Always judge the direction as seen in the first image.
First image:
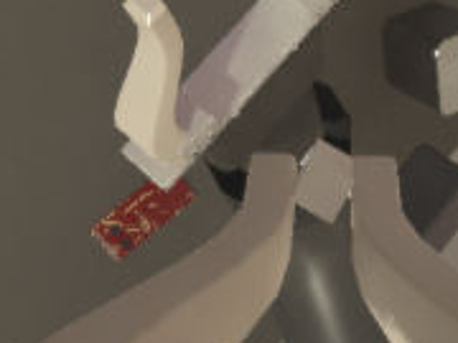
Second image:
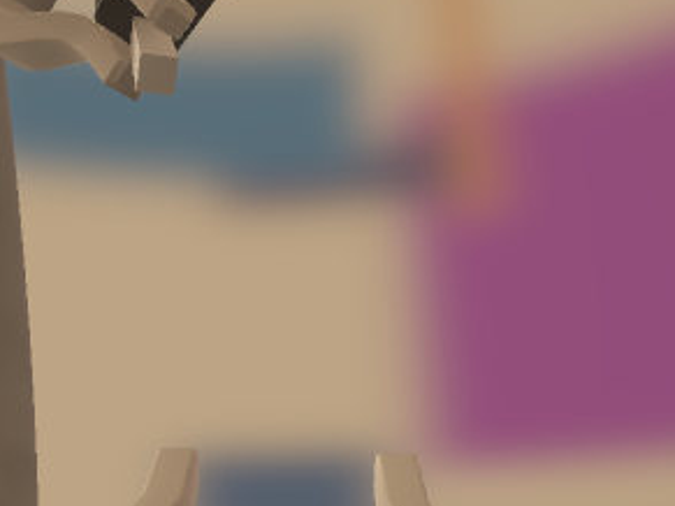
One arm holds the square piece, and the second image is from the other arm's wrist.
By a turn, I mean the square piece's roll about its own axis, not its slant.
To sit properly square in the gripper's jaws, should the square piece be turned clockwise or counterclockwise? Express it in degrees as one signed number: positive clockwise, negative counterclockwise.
-28
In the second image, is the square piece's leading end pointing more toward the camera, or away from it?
Toward
